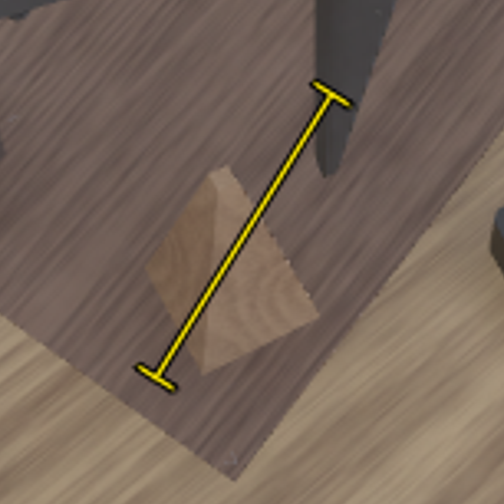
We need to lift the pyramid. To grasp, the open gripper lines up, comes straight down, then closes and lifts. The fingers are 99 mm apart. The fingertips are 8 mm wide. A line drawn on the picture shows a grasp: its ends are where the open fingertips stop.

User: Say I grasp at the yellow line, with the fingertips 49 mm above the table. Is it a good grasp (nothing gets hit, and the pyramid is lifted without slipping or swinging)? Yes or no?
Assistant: No
